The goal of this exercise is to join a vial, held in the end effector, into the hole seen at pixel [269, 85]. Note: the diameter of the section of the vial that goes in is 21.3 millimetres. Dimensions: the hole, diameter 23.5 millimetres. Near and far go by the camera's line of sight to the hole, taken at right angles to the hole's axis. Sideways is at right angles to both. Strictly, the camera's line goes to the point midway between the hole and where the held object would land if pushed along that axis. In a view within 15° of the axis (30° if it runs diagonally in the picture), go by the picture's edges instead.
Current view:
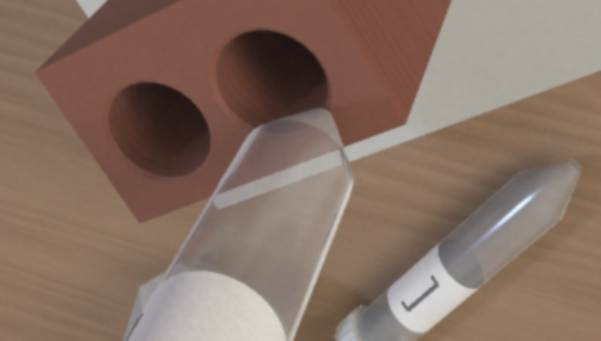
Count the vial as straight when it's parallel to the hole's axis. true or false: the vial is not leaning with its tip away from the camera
false
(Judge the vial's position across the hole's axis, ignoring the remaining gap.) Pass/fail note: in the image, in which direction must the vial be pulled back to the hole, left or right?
Left
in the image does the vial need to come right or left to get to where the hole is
left
